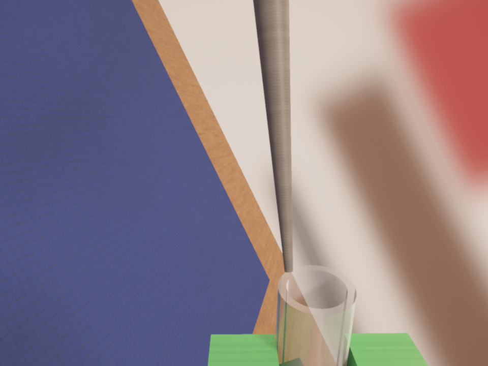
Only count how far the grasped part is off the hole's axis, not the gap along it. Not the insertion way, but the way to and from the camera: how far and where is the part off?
3 mm too close to the camera
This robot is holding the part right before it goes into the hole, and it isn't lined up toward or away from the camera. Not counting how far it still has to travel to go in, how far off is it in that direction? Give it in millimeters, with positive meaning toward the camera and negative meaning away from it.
+3 mm
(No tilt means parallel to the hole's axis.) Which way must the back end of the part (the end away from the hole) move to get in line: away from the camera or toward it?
Toward it
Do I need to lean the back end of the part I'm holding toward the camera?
Yes.
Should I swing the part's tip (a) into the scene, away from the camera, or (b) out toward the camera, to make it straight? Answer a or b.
a
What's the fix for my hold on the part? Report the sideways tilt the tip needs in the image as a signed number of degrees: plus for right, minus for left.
-7.6°
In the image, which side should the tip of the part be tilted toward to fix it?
Left
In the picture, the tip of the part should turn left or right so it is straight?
left
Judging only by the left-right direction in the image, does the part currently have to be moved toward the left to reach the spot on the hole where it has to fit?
No
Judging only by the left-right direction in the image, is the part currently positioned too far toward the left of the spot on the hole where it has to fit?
Yes
